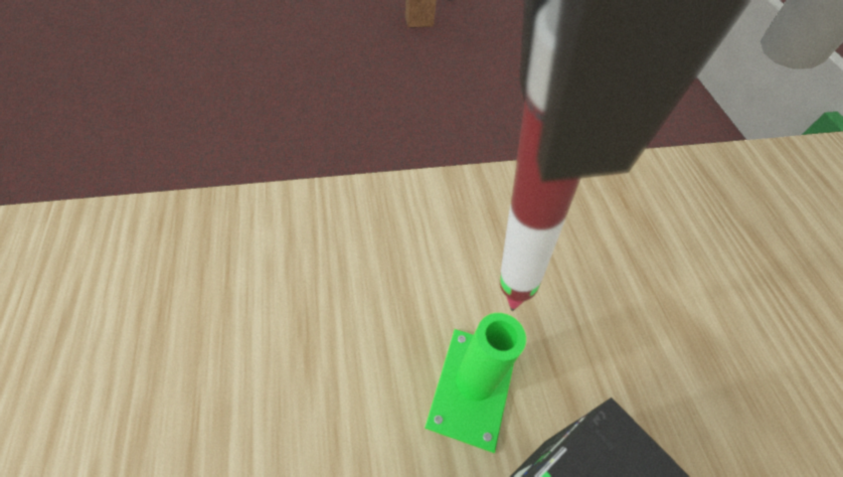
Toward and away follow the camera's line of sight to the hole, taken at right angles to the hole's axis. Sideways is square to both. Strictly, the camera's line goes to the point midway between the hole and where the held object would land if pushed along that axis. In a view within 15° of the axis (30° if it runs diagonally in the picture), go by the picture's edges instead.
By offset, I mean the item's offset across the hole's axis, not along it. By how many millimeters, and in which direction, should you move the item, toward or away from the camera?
5.0 mm toward the camera

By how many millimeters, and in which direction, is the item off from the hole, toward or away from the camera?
5.0 mm away from the camera

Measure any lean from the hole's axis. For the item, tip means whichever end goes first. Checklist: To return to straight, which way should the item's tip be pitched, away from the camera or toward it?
The tip should be pitched 13° toward the camera.

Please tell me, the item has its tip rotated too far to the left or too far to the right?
Too far to the right.

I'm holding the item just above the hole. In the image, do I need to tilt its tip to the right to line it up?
No

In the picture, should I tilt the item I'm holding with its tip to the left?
Yes
